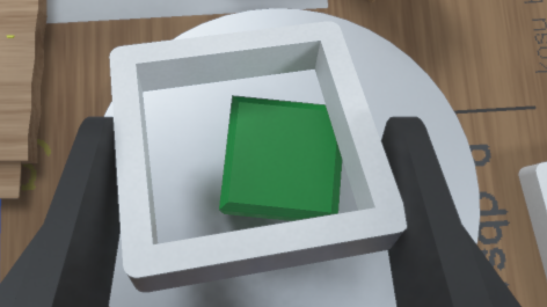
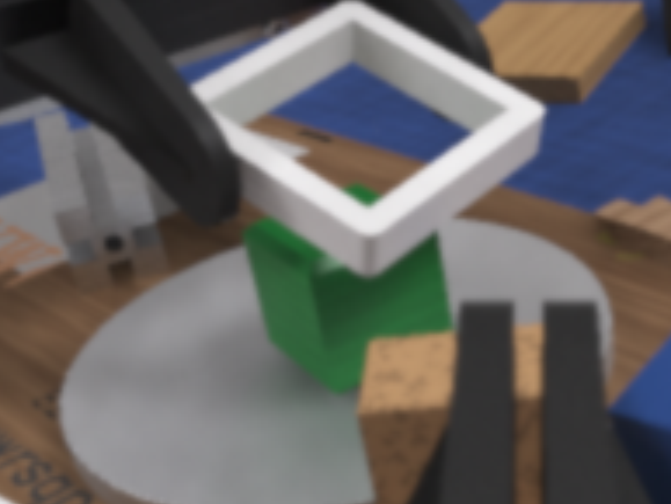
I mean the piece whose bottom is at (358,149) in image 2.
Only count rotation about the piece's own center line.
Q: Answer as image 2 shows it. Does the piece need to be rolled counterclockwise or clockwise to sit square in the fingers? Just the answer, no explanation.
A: clockwise
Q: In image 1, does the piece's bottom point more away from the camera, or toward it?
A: away
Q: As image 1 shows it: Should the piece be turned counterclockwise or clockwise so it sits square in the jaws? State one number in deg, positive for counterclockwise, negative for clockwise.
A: -10.6
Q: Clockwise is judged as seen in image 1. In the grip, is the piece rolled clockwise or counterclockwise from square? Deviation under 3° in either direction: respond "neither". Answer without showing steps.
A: counterclockwise
